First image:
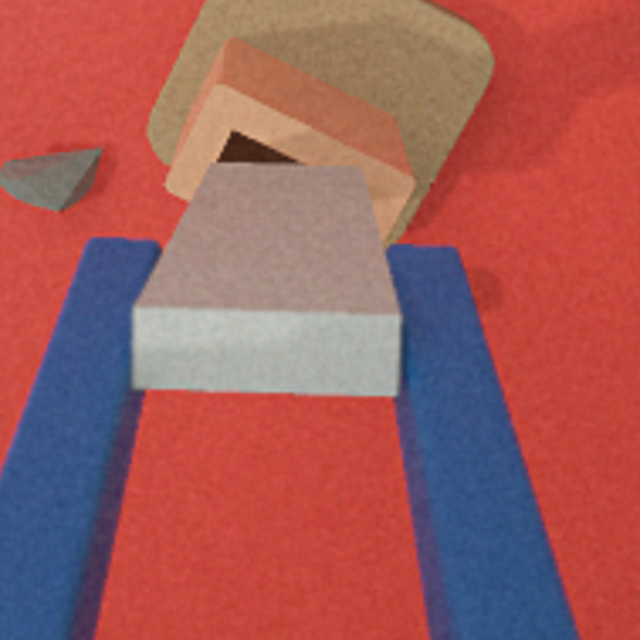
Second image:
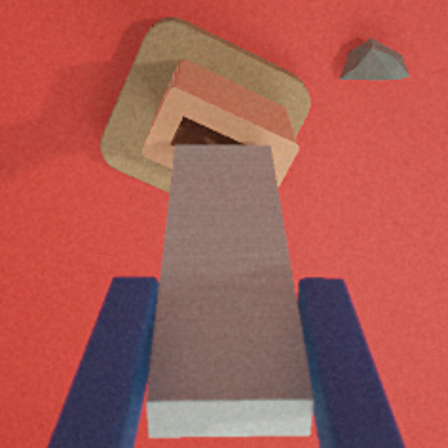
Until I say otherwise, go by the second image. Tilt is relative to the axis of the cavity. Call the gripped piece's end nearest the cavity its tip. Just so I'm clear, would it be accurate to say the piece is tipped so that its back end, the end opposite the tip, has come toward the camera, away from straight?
No
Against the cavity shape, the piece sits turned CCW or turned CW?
CCW
